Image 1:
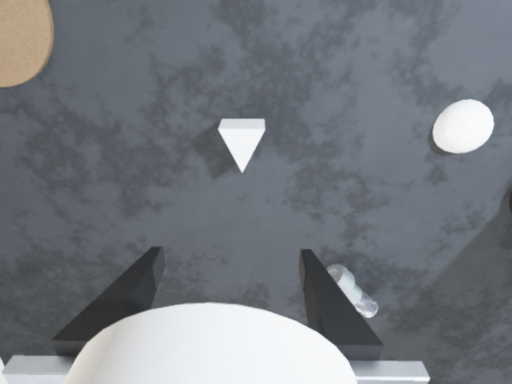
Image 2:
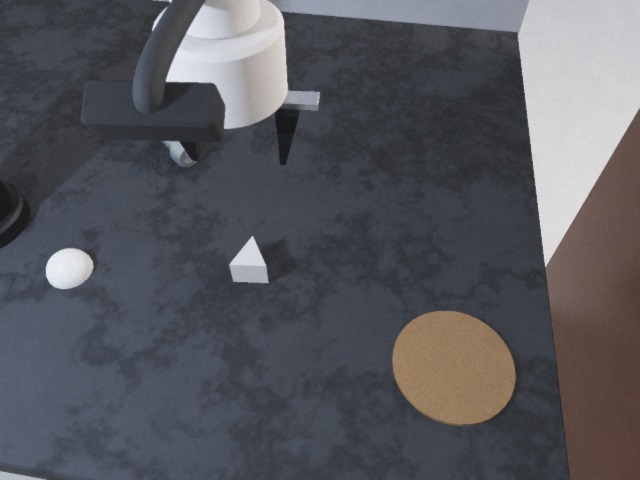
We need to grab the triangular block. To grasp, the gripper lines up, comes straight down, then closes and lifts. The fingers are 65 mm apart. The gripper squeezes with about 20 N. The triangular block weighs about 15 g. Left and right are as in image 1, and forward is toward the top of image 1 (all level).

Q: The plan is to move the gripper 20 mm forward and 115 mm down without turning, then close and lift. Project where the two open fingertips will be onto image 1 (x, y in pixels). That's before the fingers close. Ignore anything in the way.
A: (200, 140) and (283, 141)

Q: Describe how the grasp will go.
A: It's held firmly, and lifts cleanly.
